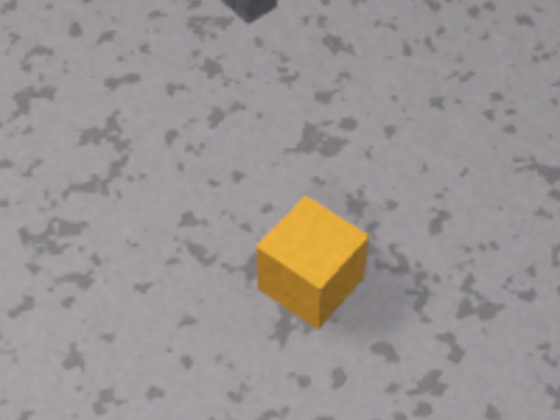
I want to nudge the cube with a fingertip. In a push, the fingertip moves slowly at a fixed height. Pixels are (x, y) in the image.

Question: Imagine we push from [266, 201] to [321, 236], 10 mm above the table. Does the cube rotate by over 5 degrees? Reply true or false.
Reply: true

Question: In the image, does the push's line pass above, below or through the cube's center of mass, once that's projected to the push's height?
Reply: Above it

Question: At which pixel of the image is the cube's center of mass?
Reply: [311, 263]

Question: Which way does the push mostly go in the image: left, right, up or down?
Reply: right
